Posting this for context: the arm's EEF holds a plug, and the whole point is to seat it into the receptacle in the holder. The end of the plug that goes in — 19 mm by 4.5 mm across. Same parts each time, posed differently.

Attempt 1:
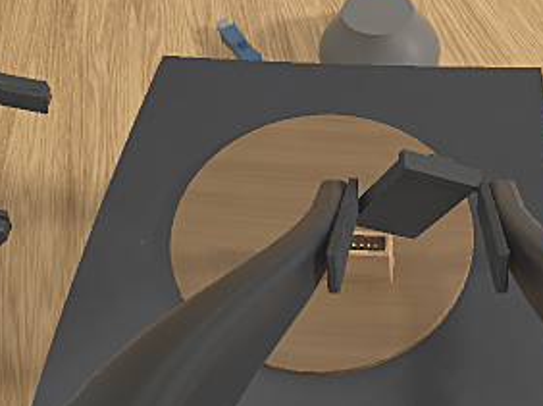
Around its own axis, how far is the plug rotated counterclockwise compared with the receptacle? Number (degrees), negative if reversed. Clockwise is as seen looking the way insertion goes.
7
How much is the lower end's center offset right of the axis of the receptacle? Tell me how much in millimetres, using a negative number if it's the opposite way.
8.5
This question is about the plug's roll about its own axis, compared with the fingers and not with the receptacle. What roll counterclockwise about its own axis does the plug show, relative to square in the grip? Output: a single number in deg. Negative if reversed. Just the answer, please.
6

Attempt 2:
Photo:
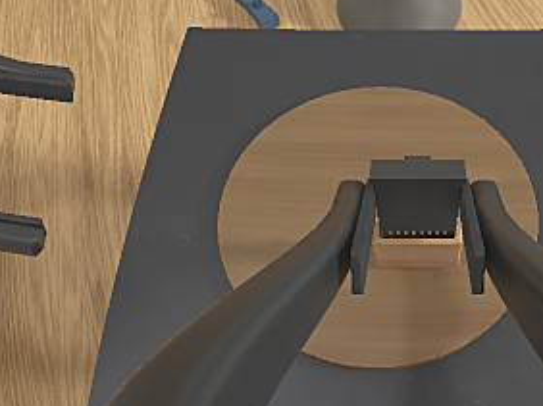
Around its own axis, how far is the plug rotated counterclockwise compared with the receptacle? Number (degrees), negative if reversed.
0
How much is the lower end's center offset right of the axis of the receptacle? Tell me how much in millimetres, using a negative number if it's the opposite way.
0.0
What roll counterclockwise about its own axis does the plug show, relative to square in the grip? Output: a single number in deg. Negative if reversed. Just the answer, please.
0
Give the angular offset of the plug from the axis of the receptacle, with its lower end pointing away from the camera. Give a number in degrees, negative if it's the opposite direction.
0

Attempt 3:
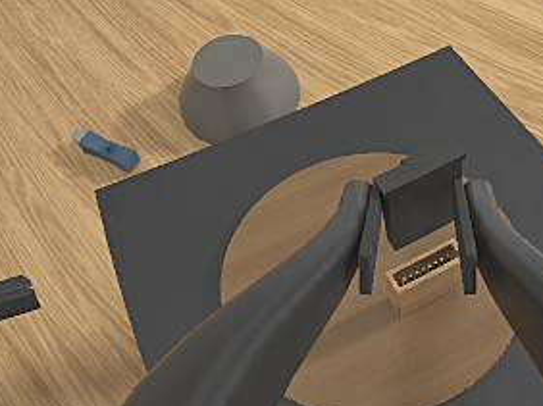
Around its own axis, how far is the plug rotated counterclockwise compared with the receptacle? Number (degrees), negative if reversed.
0
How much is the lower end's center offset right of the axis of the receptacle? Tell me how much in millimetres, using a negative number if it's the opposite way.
0.1
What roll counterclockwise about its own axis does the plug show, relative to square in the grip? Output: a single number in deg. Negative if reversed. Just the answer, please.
30
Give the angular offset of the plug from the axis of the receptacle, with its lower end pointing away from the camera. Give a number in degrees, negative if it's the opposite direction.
0

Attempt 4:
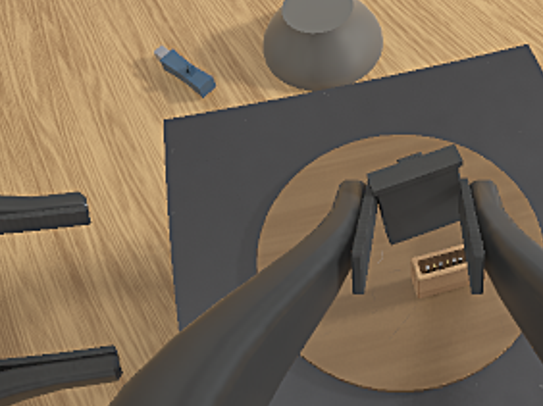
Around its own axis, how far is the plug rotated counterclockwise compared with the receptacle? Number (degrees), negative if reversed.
4
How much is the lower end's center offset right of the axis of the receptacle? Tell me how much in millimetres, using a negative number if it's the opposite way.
-7.8
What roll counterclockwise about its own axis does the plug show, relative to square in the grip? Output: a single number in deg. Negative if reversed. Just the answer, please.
20
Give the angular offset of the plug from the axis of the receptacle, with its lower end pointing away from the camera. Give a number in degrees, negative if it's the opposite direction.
-2

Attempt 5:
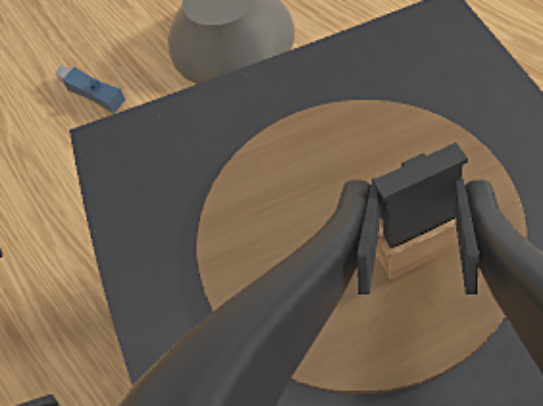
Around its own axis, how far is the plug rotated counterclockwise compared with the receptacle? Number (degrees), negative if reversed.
0
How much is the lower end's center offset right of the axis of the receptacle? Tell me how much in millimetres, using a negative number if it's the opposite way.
0.0
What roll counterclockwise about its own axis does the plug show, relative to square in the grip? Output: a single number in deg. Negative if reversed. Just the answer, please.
29
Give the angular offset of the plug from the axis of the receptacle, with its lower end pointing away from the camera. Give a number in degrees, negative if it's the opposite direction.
0

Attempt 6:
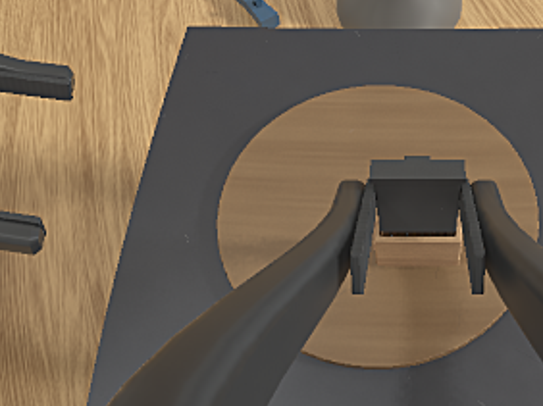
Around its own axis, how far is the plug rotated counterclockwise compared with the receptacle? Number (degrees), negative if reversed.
0
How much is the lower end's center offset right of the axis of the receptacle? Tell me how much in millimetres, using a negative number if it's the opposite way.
0.0
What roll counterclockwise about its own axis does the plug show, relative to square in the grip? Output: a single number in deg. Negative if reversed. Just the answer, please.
0
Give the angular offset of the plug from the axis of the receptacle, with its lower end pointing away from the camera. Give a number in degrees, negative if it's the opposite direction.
0

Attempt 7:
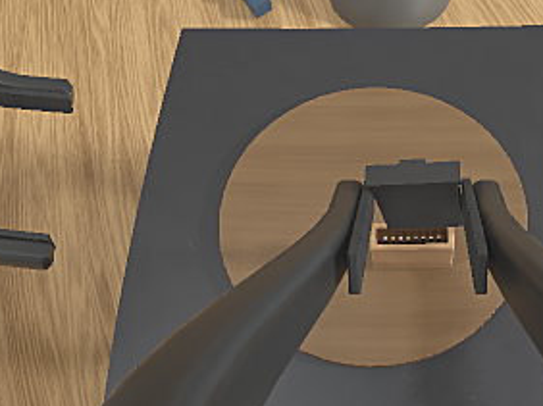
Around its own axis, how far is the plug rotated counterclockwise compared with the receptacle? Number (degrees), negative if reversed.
-1
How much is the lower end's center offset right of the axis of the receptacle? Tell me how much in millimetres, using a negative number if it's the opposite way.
3.5
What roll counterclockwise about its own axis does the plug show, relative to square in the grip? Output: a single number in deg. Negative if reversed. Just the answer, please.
0
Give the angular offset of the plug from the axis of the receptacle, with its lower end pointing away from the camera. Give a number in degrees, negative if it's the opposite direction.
1

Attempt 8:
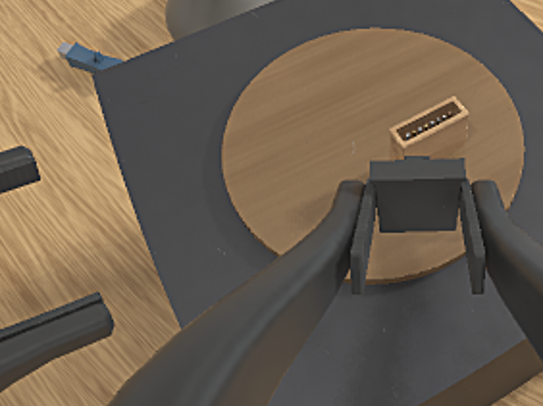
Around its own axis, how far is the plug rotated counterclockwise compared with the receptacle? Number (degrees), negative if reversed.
-30
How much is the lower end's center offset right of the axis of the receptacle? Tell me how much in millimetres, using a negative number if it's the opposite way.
-2.6
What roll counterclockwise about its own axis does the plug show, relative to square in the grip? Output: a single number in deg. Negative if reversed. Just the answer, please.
2
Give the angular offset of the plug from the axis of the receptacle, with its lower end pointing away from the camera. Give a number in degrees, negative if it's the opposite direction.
0
